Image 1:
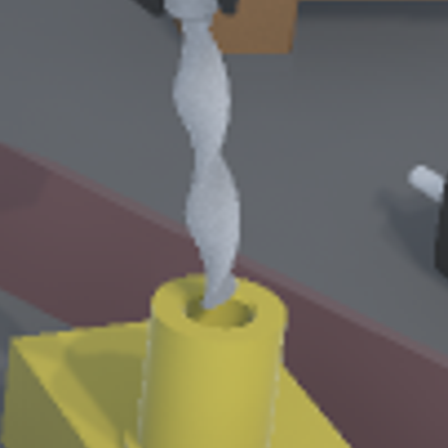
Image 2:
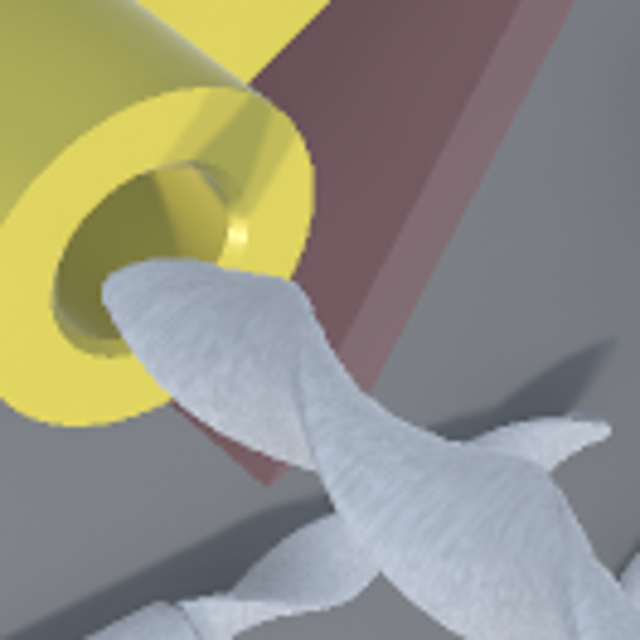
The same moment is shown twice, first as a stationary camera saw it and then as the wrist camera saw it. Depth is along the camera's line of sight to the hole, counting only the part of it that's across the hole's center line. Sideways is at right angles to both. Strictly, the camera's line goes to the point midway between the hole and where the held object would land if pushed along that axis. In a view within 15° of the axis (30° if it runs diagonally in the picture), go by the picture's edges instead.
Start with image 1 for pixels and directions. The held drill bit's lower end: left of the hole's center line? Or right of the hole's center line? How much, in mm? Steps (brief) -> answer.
Leading end at [220, 294], hole at [219, 308]
Gap along the axis ≈ 2.9 mm
Pushed straight in, it lands at [218, 310]
Its miss has a component of 0.9 px left
Scale that way ≈ 6.18 px/mm
Offset = 0.9 / 6.18 = 0.1 mm
=> left, 0.1 mm
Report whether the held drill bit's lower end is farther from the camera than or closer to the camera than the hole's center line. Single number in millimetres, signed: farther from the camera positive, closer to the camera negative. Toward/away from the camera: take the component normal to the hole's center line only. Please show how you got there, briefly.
Image 1: leading end at [220, 294], hole at [219, 308]
Image 2: leading end at [172, 291], hole at [153, 260]
Let g be the gap along the axis, d the offset away from image 1's camera, and s the offset to the right in image 1
s ≈ -0.1 mm
In image 1 it looks 2.2 mm out along the axis: 0.87 g + 0.48 d = 2.2
In image 2 it looks 0.6 mm across the axis (down is positive): -0.87 d + 0.5 s = 0.6
Solving: g = 2.9 mm, d = -0.7 mm
=> -0.7
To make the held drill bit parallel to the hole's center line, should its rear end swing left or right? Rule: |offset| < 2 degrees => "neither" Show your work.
Leading end at [220, 294]
50 mm back along its center line: [194, 21]
If it were straight, that would be at [254, 11]
The difference has a component of 57.6 px left
At about 6.42 px/mm, that's 57.6 / 6.42 = 9.0 mm
Its rear end leans asin(9.0 / 50) = 10° that way, so its leading end points right
=> right
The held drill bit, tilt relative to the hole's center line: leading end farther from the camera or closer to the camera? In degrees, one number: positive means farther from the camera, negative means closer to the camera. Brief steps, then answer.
If it were straight, the held drill bit would be seen about 61° from end-on
It's seen about 57° from end-on
Its rear end leans 61 - 57 = 4° closer to the camera, so its leading end points farther from the camera
=> 4
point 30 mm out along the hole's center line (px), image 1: [239, 141]
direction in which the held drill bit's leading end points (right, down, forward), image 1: [0.05, 0.89, 0.45]
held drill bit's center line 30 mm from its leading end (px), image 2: [489, 542]
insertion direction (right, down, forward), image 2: [-0.75, -0.50, 0.44]
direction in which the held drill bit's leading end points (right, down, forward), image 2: [-0.70, -0.39, 0.60]
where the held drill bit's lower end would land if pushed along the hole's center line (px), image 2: [141, 264]
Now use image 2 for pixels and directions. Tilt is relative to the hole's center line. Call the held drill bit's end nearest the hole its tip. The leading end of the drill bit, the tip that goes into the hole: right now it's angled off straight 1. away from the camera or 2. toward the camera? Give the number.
1
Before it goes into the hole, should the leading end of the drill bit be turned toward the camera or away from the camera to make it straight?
toward
